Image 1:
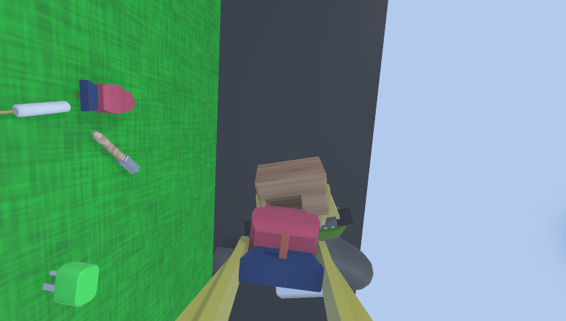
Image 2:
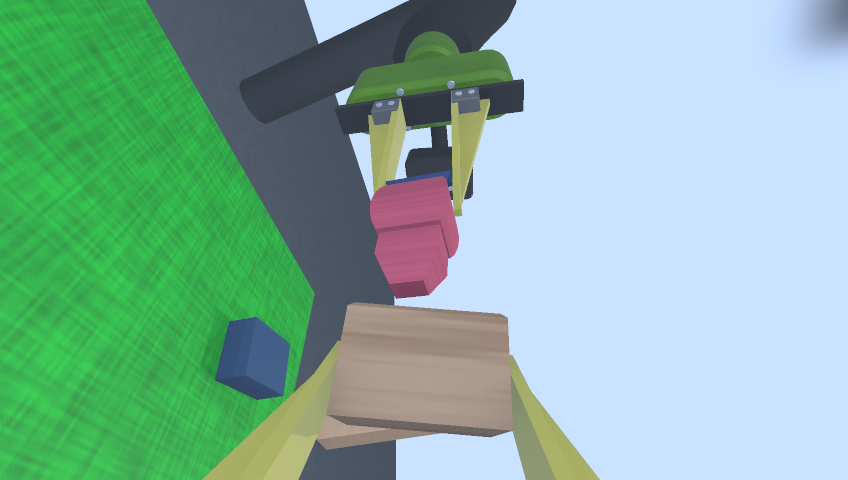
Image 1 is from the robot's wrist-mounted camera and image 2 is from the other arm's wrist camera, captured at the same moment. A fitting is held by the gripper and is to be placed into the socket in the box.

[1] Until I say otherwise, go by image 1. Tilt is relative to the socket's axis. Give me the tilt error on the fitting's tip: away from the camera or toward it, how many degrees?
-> Away from the camera, 15.2°
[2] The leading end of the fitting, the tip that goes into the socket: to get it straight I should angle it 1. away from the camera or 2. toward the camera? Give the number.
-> 2
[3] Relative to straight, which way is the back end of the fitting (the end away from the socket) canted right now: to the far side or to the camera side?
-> Camera side
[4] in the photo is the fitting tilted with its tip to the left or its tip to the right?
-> right
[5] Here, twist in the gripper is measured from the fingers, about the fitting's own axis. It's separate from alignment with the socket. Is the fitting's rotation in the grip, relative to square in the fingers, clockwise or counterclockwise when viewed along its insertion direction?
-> Clockwise
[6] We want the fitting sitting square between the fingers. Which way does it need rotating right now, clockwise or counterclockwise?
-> It needs rotating counterclockwise, by 4.0°.
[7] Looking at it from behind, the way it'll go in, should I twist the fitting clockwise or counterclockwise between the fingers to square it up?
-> counterclockwise
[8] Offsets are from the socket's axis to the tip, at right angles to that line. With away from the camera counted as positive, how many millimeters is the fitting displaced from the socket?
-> -3 mm
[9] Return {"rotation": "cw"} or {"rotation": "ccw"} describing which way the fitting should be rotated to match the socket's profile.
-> {"rotation": "ccw"}
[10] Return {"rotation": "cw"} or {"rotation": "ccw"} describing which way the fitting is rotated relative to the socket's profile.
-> {"rotation": "cw"}
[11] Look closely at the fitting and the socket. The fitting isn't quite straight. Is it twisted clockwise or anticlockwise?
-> clockwise
